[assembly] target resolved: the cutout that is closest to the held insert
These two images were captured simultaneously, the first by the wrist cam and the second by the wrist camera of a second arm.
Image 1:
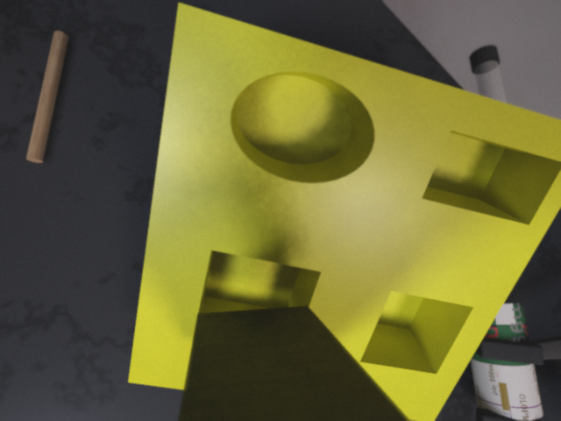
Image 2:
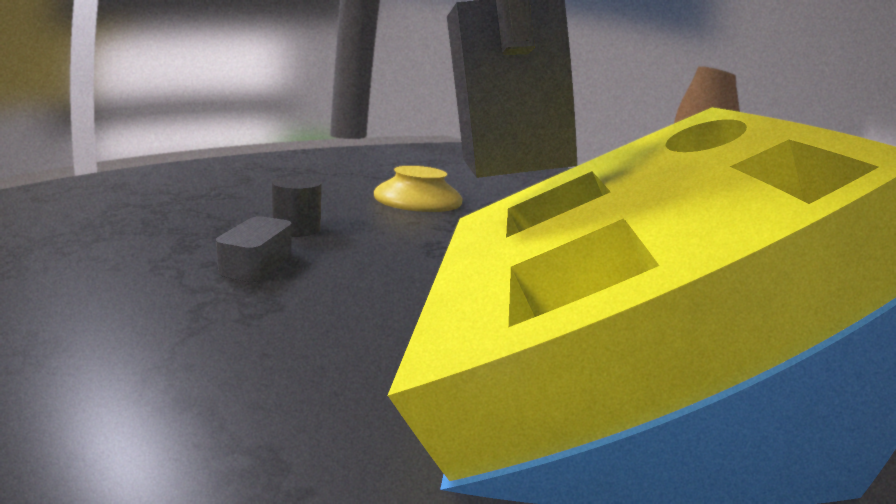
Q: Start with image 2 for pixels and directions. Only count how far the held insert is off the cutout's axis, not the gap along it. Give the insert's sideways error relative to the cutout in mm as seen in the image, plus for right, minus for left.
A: -6.1 mm
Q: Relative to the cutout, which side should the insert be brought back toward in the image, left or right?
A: Right
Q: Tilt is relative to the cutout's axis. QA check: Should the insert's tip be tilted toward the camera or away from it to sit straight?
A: The tip should be tilted 3.7° toward the camera.
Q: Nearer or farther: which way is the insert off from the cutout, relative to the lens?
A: Nearer
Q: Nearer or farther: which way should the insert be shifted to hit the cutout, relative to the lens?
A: Farther
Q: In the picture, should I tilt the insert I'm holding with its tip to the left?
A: No
